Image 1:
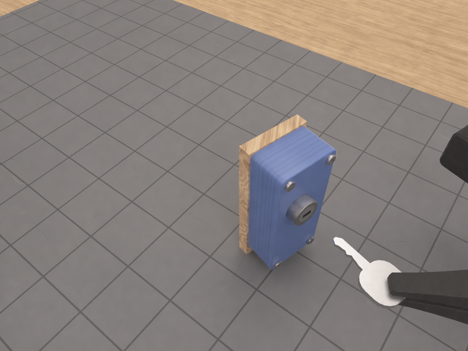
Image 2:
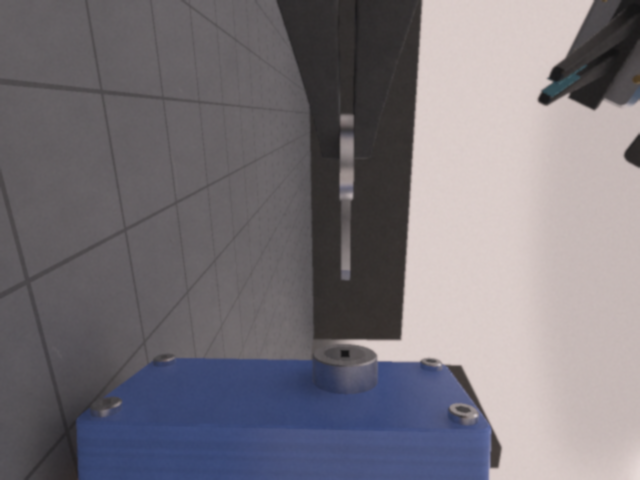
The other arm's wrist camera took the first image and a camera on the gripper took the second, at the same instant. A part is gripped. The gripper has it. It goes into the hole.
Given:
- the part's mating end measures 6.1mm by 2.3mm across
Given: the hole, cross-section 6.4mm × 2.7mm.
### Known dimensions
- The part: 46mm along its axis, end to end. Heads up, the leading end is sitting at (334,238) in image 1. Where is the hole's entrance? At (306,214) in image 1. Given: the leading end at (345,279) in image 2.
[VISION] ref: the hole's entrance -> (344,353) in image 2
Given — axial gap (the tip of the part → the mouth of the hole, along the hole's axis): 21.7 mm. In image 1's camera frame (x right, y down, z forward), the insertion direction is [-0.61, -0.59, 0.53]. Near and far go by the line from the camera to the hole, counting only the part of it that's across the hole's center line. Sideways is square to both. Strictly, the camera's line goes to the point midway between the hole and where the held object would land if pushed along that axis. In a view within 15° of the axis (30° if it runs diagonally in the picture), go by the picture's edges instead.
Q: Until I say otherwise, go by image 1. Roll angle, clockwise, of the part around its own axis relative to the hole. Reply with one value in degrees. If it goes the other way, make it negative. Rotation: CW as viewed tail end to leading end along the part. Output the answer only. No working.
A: 0

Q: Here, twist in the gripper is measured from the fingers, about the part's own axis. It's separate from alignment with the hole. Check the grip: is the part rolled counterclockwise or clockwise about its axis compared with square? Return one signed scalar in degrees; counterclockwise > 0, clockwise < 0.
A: 1

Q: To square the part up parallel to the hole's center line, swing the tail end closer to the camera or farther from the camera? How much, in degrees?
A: 0 deg
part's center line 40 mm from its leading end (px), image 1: (392,292)
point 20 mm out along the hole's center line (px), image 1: (331,236)
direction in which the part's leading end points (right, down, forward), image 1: [-0.61, -0.59, 0.53]
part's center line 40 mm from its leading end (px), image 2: (346,137)
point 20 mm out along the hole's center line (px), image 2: (345,285)
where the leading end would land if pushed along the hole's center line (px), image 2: (345,353)
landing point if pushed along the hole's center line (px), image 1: (306,214)

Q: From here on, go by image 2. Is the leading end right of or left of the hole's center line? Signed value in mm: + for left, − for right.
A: 0.0
